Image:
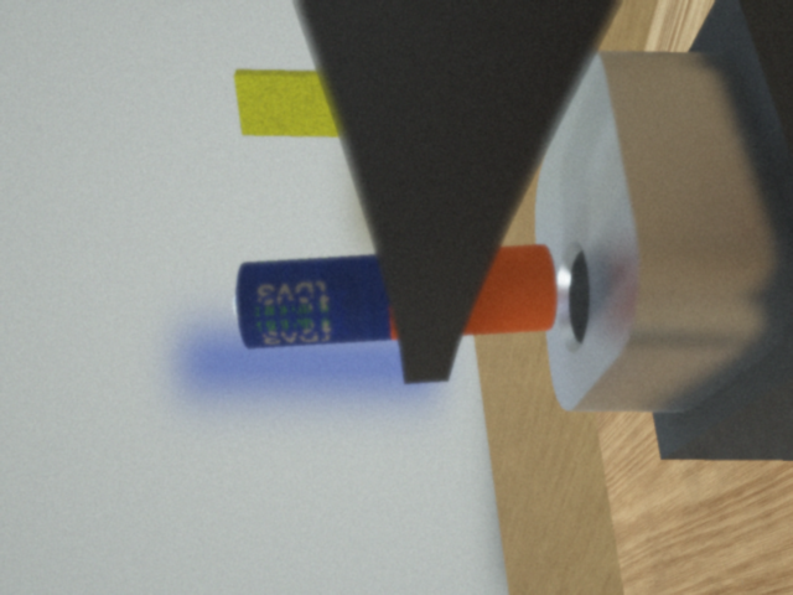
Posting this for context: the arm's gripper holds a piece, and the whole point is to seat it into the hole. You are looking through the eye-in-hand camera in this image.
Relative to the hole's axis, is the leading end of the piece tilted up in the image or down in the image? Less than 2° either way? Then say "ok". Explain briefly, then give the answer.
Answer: Leading end at (547, 287)
50 mm back along its center line: (244, 305)
If it were straight, that would be at (243, 283)
The difference has a component of 22.3 px down in the image
At about 6.1 px/mm, that's 22.3 / 6.1 = 3.7 mm
Its back end leans asin(3.7 / 50) = 4° that way, so its leading end points up in the image
=> up

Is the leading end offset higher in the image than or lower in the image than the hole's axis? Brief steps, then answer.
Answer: Leading end at (547, 287), hole at (572, 297)
Gap along the axis ≈ 4.2 mm
Pushed straight in, it lands at (573, 287)
Its miss has a component of 9.8 px up in the image
Scale that way ≈ 6.05 px/mm
Offset = 9.8 / 6.05 = 1.6 mm
=> higher

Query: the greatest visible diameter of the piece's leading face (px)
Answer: 86 px

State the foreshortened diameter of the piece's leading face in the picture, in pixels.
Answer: 21 px

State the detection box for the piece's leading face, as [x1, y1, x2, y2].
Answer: [537, 244, 558, 330]

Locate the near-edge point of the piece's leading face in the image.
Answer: (558, 286)

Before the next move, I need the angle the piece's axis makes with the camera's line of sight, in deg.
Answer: 77°

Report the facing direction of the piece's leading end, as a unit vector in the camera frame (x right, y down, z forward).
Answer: [1.00, -0.06, 0.01]

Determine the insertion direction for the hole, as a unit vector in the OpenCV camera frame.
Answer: [1.00, 0.01, 0.02]
